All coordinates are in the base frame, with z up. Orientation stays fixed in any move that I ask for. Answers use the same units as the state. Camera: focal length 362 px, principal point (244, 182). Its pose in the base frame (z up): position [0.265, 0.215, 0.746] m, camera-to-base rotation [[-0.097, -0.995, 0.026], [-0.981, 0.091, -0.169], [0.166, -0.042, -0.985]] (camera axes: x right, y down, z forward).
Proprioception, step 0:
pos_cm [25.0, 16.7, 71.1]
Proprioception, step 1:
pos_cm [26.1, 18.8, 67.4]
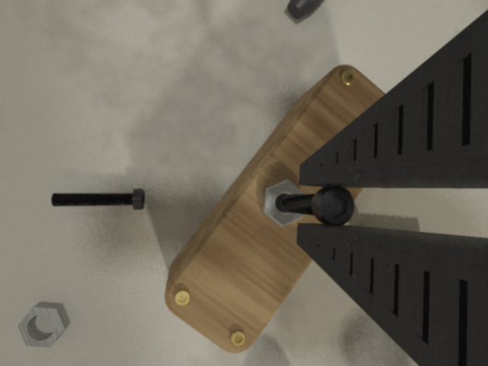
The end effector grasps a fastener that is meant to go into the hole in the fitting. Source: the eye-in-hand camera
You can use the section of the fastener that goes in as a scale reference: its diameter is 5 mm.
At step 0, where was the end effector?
[25.0, 16.7, 71.1]
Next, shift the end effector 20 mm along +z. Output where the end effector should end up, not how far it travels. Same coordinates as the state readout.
[26.1, 18.8, 69.4]
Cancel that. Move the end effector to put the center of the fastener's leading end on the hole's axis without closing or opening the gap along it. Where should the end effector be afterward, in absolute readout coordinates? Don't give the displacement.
[26.1, 18.8, 67.4]
